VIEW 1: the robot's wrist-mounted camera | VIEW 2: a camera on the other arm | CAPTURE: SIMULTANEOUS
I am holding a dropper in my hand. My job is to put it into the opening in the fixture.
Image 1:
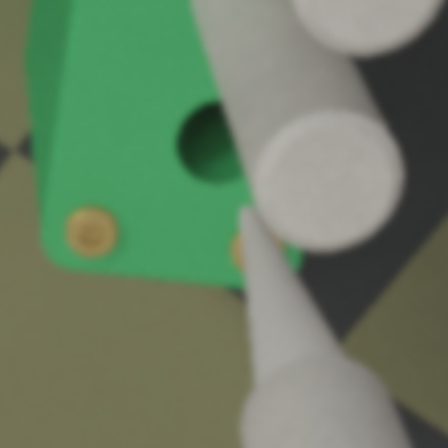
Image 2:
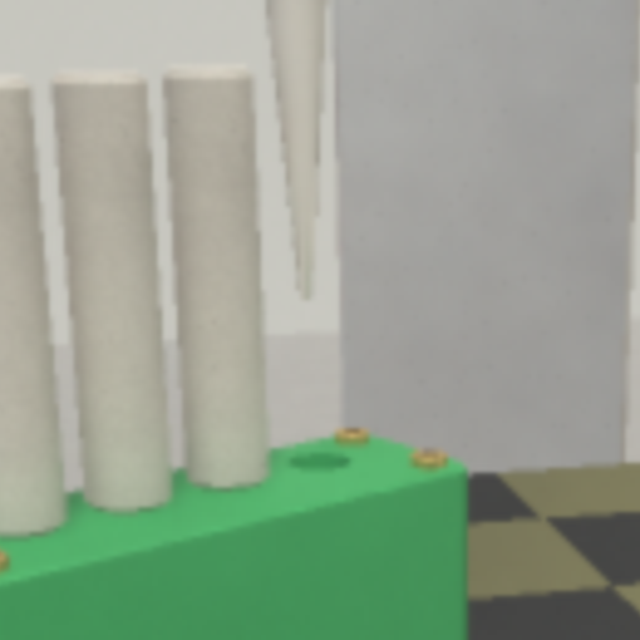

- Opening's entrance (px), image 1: (220, 142)
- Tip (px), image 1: (249, 214)
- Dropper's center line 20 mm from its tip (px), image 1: (274, 293)
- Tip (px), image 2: (306, 298)
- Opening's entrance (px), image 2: (319, 461)
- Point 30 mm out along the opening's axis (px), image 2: (313, 267)
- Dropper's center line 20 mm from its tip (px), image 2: (301, 160)
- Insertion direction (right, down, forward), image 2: [-0.01, 0.92, 0.38]
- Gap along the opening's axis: 25.6 mm
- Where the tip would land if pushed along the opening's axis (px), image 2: (311, 463)
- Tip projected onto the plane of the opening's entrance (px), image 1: (221, 128)
